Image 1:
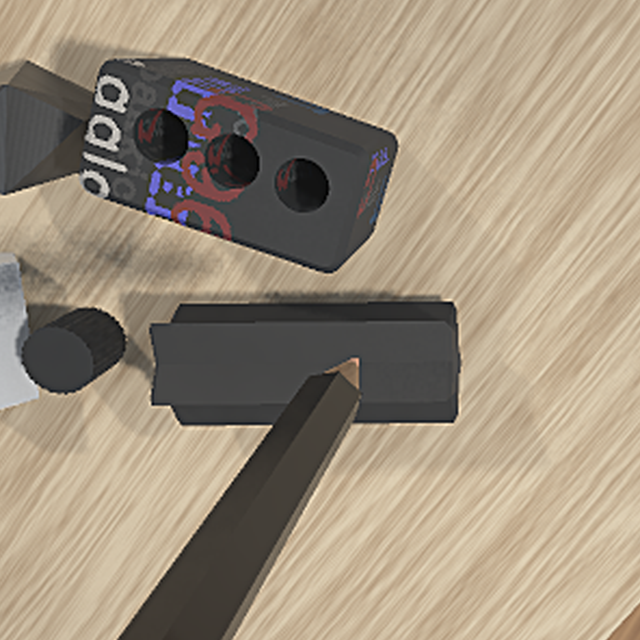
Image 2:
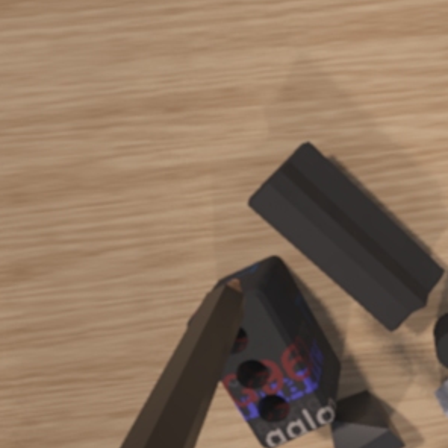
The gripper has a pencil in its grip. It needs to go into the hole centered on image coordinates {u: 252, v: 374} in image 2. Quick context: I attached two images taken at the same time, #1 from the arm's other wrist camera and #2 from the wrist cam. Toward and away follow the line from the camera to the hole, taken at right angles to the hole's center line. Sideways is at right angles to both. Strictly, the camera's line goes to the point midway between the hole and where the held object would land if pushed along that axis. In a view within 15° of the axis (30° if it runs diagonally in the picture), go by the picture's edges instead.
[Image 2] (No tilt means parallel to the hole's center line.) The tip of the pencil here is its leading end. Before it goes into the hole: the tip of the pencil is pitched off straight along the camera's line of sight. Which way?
Away from the lens

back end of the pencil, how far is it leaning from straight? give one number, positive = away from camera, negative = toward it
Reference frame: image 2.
-3°

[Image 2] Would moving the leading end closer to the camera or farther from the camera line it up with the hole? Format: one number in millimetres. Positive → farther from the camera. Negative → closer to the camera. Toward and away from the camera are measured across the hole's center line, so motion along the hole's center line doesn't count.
40.9

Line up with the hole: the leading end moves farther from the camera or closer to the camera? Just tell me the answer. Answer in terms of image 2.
farther
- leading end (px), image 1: [355, 360]
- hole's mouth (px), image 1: [232, 161]
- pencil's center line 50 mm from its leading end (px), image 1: [276, 484]
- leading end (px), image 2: [236, 280]
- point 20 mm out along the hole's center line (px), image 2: [240, 404]
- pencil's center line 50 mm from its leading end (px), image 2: [202, 355]
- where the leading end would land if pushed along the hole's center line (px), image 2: [256, 250]
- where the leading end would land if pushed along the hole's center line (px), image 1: [381, 320]

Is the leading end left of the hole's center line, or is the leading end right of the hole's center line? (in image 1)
right

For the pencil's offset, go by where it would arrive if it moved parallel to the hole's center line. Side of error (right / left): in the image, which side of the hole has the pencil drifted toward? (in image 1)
Right
